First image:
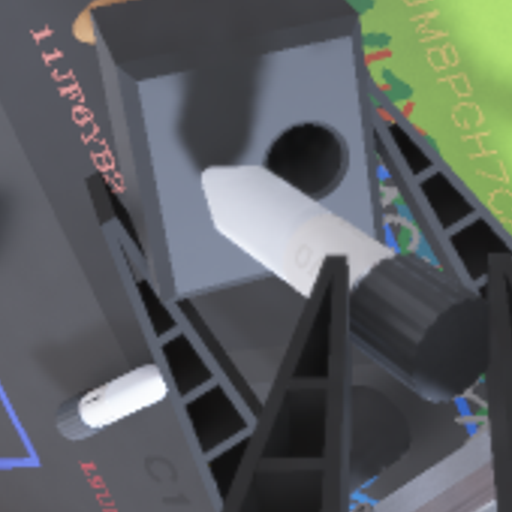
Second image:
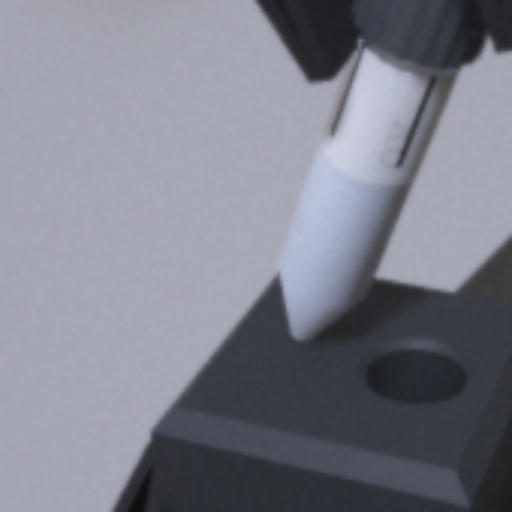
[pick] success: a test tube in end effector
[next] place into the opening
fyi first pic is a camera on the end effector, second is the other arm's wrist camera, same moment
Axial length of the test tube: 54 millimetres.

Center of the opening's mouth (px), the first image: [306, 162]
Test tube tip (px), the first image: [209, 176]
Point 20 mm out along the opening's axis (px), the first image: [347, 219]
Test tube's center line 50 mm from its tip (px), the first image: [432, 333]
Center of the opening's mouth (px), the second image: [416, 370]
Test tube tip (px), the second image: [301, 333]
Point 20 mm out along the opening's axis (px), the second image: [424, 210]
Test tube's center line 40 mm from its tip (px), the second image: [411, 45]
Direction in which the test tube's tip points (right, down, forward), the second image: [-0.27, 0.72, 0.64]
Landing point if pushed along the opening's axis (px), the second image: [301, 337]
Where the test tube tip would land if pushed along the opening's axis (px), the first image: [208, 174]
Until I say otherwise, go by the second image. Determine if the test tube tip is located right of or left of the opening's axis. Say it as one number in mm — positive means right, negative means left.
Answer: -13
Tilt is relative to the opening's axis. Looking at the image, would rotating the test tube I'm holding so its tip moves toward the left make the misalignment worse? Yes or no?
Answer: Yes
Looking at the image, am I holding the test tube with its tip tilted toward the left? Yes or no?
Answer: Yes
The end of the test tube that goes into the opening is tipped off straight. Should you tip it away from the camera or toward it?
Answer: toward
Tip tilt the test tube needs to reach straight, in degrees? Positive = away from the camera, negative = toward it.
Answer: -11°
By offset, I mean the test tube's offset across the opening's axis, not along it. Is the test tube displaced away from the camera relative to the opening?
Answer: Yes
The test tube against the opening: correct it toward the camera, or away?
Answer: toward the camera
